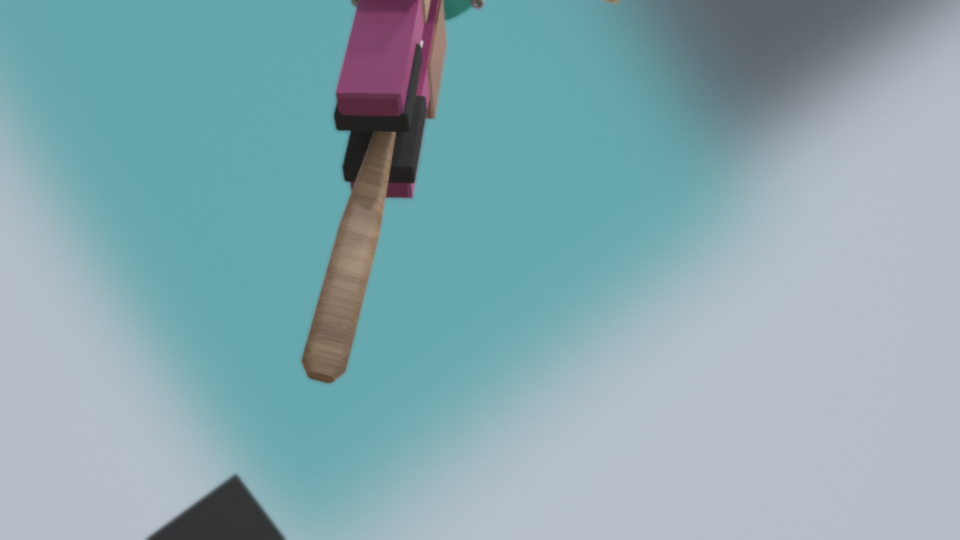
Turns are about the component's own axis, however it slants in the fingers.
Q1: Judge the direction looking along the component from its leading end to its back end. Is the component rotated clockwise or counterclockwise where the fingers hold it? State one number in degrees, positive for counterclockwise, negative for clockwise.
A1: -16
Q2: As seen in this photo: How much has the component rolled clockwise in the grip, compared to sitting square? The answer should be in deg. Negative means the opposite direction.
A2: 16
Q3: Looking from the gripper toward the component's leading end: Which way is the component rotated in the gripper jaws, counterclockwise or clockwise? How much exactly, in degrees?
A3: 16 degrees counterclockwise
